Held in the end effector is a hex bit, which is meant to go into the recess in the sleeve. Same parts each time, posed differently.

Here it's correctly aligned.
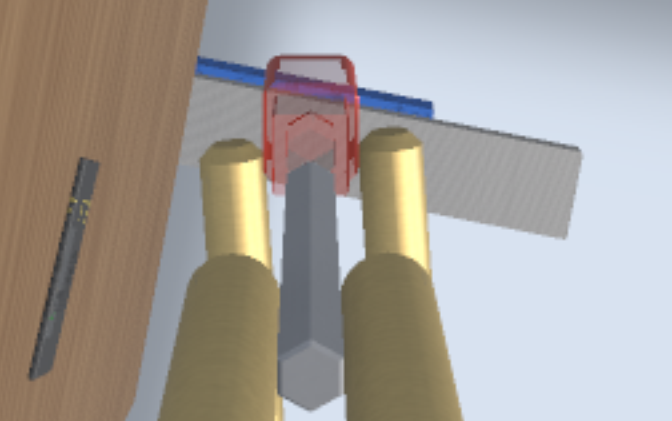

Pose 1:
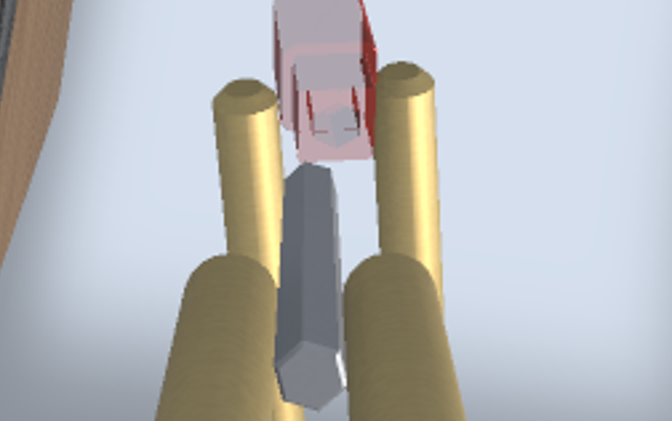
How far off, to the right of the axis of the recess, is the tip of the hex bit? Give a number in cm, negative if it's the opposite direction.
-0.4
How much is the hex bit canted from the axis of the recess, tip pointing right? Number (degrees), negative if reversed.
+3
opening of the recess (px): (336, 125)
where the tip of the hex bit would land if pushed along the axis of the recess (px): (301, 129)

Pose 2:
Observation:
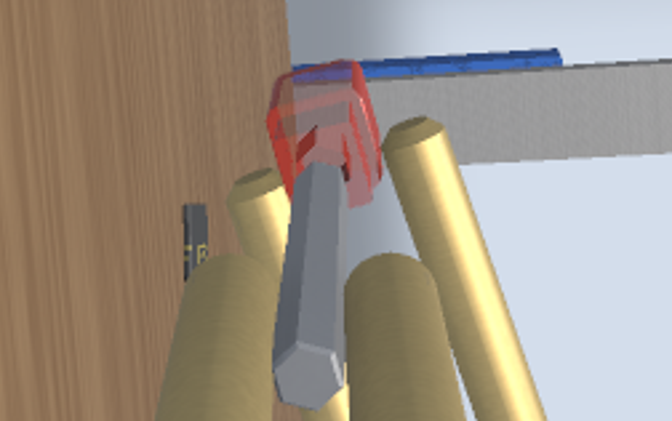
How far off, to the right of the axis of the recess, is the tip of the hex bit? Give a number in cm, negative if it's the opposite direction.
0.0
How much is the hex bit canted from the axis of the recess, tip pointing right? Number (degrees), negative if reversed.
0
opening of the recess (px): (322, 172)
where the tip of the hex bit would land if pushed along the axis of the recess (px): (322, 171)
